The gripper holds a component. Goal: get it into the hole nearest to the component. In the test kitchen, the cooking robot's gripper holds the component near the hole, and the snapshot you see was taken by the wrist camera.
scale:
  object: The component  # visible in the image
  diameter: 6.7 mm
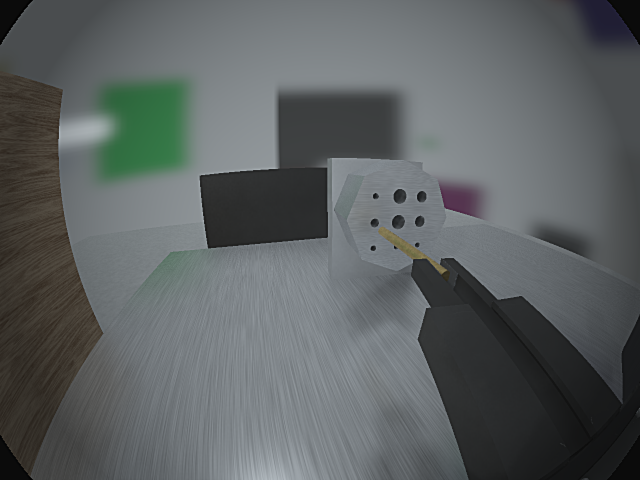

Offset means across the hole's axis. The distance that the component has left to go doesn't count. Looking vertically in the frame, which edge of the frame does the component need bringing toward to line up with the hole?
The top edge
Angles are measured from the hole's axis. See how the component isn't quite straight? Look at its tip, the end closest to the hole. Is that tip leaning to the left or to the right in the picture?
Left
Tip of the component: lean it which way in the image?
Right
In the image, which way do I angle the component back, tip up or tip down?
Tip down
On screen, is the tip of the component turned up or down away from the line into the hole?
up
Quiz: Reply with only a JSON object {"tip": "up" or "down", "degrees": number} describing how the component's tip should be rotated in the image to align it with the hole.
{"tip": "down", "degrees": 2}
